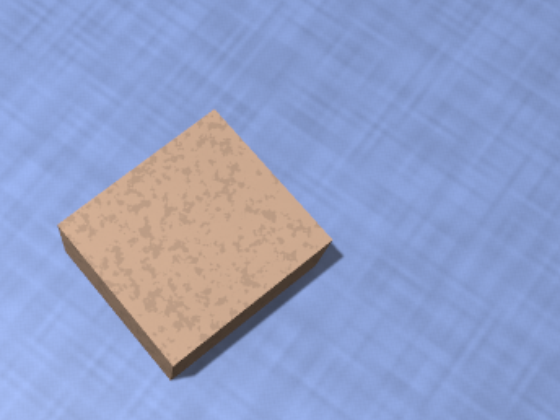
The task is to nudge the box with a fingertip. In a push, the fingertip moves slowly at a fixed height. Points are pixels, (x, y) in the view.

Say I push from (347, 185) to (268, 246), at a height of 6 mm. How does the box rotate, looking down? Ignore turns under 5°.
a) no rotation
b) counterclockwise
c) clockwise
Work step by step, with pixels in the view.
In the view, it goes mostly left.
The center of mass is at (192, 246). Projected to the push's height, it's at (191, 253).
The push's line passes below the center of mass.
Pushing left, below the center of mass, turns it clockwise.
Answer: c
